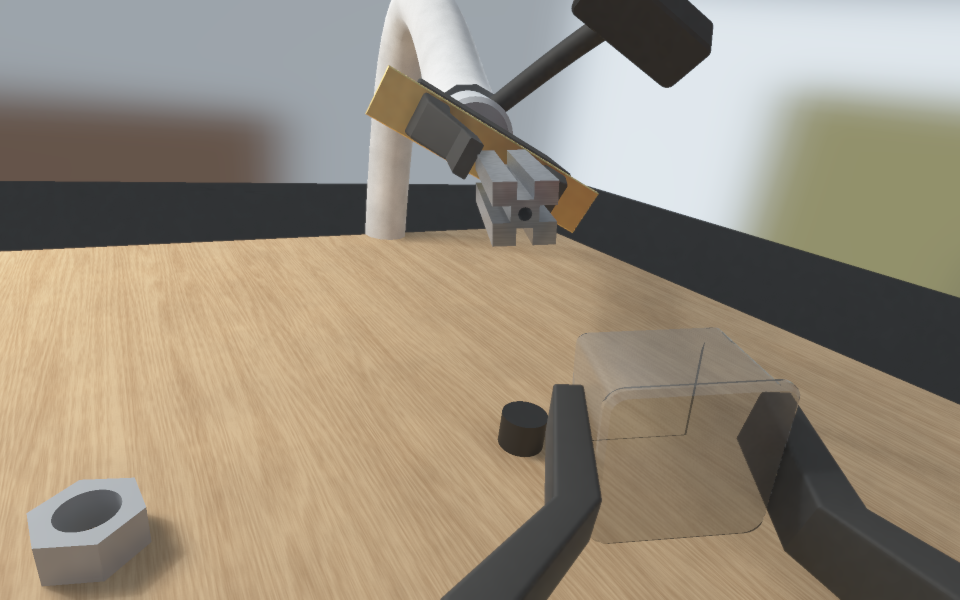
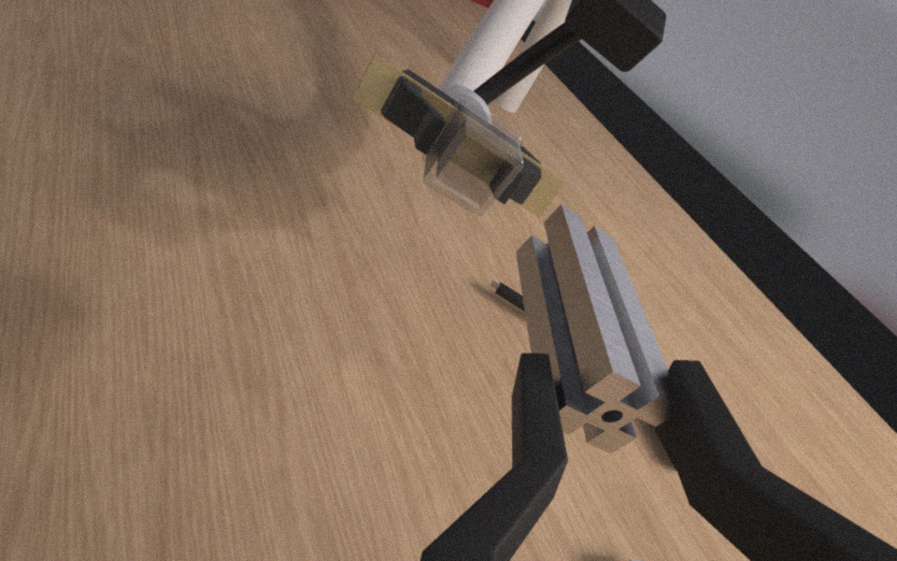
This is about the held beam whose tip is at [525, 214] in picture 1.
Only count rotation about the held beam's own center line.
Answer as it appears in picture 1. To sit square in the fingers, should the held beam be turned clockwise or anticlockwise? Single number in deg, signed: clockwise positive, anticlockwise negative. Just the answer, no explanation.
31

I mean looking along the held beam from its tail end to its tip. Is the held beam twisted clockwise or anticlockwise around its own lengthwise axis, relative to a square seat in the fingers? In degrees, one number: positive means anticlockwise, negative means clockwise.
-31

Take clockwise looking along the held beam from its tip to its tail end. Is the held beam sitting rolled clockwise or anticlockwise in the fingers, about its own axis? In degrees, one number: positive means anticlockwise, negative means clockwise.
31

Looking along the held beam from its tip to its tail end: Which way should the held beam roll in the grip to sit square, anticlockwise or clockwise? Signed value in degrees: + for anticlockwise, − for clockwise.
-31
